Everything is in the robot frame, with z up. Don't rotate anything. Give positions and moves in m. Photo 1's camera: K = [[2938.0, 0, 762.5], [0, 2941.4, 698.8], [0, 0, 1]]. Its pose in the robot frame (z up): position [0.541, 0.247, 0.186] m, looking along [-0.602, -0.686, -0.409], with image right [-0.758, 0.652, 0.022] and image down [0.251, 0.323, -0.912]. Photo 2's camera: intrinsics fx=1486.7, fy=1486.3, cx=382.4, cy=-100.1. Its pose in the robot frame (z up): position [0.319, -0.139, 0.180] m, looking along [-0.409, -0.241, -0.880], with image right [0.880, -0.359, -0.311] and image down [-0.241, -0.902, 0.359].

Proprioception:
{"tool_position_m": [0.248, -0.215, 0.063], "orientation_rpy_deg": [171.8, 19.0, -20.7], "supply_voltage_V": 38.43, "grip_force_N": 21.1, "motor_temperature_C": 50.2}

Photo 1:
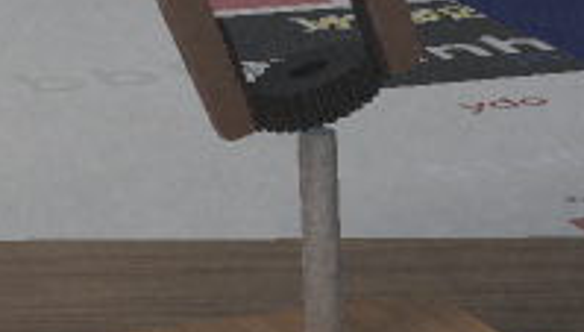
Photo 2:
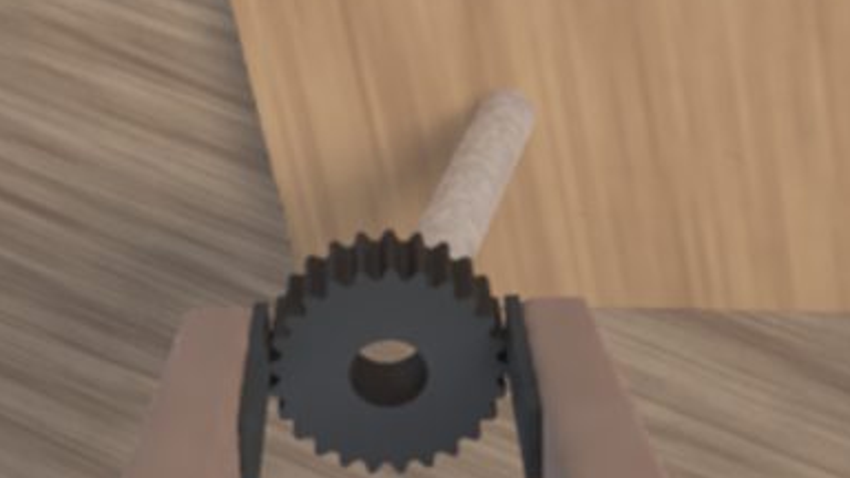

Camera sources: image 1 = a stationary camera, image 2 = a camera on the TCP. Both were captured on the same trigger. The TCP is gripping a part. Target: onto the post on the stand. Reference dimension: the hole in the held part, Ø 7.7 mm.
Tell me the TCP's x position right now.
0.248 m
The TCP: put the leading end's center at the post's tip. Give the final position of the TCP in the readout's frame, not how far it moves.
[0.248, -0.217, 0.058]
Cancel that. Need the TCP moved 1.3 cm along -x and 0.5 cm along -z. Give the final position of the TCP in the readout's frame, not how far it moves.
[0.235, -0.215, 0.058]
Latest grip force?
21.1 N
